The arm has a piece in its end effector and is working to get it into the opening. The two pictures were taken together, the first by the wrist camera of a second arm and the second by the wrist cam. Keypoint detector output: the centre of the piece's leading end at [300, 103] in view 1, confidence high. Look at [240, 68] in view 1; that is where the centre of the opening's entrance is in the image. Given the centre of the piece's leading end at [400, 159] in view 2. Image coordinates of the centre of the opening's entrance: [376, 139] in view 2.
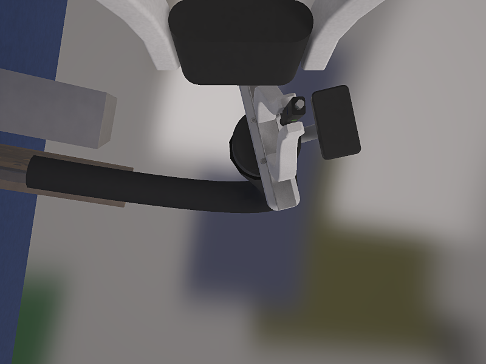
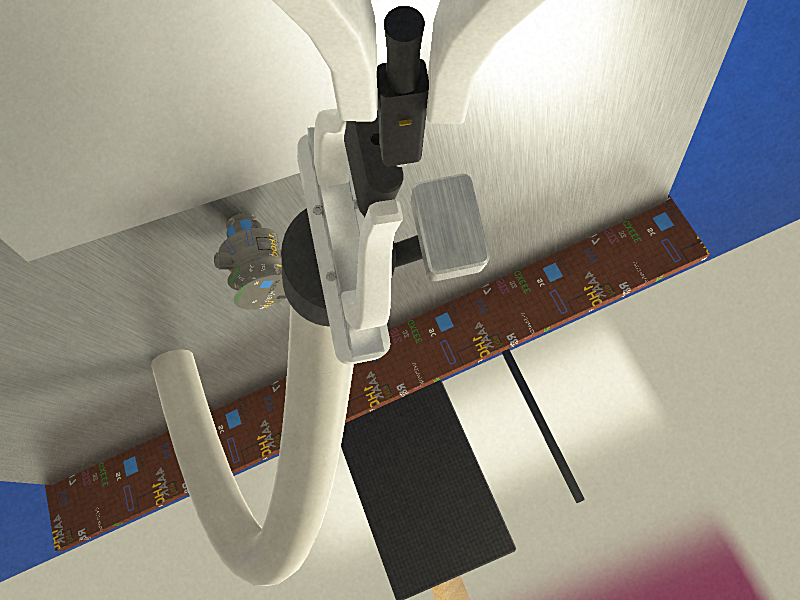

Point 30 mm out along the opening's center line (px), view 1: [239, 102]
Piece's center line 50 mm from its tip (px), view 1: [284, 121]
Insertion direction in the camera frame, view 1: [0.02, -0.16, -0.99]
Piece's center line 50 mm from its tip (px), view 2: [404, 27]
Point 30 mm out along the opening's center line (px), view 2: [391, 88]
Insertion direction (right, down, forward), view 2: [-0.16, 0.20, 0.97]
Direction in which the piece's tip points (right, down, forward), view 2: [0.00, 0.17, 0.99]
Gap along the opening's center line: 48.9 mm
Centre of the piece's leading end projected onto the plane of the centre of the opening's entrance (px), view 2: [372, 226]
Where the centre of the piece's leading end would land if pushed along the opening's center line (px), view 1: [327, 48]
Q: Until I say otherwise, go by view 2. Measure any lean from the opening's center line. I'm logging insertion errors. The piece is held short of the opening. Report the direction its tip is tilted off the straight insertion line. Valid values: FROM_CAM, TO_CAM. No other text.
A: FROM_CAM
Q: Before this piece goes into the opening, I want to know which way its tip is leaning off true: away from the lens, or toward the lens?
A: Away from the lens
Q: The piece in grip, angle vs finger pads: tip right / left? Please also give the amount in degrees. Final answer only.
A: 0°
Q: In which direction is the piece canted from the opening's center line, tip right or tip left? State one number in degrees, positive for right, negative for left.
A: +8
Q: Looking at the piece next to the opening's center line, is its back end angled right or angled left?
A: Left
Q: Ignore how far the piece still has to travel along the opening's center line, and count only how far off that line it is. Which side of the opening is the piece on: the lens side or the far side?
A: the lens side
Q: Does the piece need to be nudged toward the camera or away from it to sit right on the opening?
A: Away from it
